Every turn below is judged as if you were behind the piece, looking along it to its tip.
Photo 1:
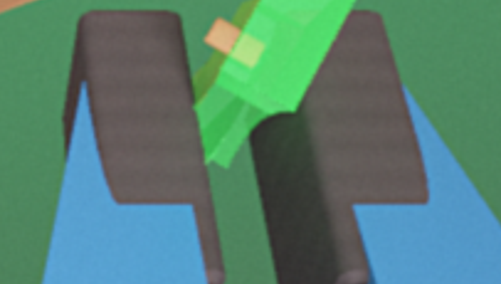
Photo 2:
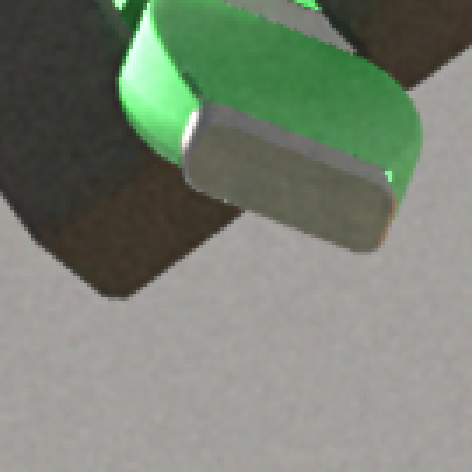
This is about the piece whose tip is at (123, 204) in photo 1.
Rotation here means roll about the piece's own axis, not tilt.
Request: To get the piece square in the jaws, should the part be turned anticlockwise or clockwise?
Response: anticlockwise
